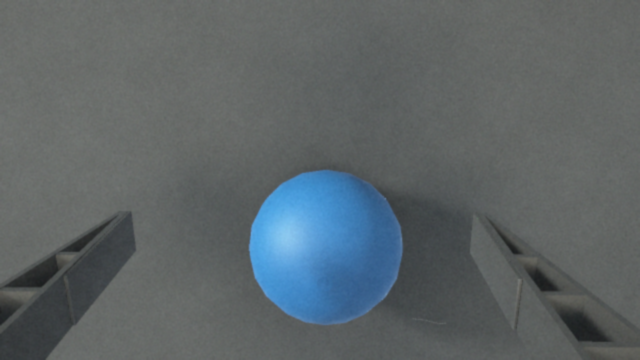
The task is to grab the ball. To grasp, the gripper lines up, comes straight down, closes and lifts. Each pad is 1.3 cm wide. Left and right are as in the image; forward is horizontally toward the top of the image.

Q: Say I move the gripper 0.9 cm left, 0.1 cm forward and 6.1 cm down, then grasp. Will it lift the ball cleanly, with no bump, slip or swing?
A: No

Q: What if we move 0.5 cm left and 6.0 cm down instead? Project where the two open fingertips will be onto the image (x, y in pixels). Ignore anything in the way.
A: (173, 173) and (423, 173)

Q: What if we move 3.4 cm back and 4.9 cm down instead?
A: (185, 258) and (434, 259)

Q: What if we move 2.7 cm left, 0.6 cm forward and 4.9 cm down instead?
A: (110, 165) and (373, 166)

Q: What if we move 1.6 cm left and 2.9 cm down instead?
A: (119, 198) and (407, 199)

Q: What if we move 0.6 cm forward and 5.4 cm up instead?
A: (39, 306) and (538, 310)

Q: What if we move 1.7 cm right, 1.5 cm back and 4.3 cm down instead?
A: (218, 221) and (483, 222)
